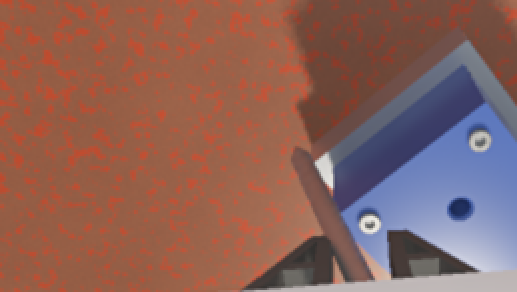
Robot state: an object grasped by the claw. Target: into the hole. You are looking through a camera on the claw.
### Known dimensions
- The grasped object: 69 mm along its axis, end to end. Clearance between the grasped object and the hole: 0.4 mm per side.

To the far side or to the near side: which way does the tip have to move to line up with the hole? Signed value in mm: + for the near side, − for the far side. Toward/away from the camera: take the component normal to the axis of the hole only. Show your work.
Tip at (295, 147), hole at (460, 209)
Gap along the axis ≈ 1.4 mm
Pushed straight in, it lands at (295, 144)
Its miss has a component of 88.5 px to the near side
Scale that way ≈ 4.36 px/mm
Offset = 88.5 / 4.36 = 20.3 mm
=> -20.3
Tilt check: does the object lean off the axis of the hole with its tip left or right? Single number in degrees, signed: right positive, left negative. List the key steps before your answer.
Tip at (295, 147)
30 mm back along its center line: (329, 218)
If it were straight, that would be at (287, 223)
The difference has a component of 41.3 px right
At about 6.29 px/mm, that's 41.3 / 6.29 = 6.6 mm
Its back end leans asin(6.6 / 30) = 13° that way, so its tip points left
=> -13
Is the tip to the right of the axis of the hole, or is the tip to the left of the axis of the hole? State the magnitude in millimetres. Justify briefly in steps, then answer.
Tip at (295, 147), hole at (460, 209)
Gap along the axis ≈ 1.4 mm
Pushed straight in, it lands at (295, 144)
Its miss has a component of 152.7 px left
Scale that way ≈ 4.84 px/mm
Offset = 152.7 / 4.84 = 31.5 mm
=> left, 31.5 mm
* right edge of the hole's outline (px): (471, 207)
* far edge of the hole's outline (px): (461, 218)
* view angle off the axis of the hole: 31°
